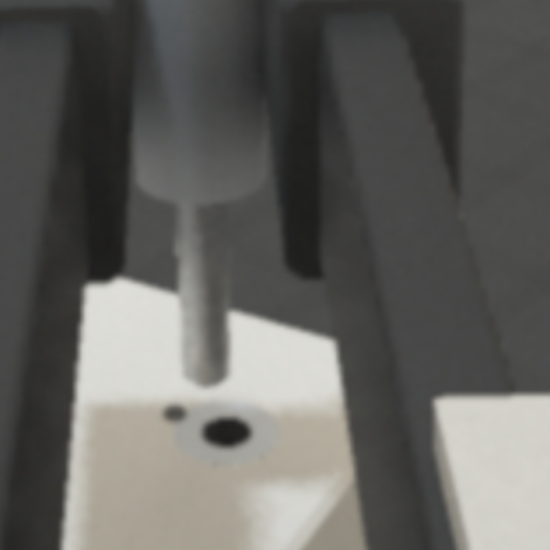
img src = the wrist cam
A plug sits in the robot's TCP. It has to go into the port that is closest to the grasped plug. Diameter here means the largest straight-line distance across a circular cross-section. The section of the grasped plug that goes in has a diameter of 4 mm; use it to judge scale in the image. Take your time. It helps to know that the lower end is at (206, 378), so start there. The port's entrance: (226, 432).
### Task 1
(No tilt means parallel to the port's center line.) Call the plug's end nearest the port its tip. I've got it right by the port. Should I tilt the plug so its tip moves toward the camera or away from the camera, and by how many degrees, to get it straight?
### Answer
Tip away from the camera, 3°

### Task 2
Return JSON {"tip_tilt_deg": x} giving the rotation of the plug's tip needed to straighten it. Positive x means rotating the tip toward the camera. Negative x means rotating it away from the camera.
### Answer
{"tip_tilt_deg": -3}

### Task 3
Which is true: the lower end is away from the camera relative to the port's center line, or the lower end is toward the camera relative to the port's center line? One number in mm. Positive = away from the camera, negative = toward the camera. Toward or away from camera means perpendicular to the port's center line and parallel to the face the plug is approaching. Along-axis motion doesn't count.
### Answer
-1.6

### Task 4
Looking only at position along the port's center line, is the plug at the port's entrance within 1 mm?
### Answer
no

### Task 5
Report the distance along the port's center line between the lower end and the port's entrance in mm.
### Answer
6.4 mm

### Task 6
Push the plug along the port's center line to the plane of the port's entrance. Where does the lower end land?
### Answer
(208, 444)

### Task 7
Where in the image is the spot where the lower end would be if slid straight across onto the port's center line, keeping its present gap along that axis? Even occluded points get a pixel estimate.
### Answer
(224, 367)

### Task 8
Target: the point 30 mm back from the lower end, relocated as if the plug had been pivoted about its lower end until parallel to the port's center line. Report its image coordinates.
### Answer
(195, 37)

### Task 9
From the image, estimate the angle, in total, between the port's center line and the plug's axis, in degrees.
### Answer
3°
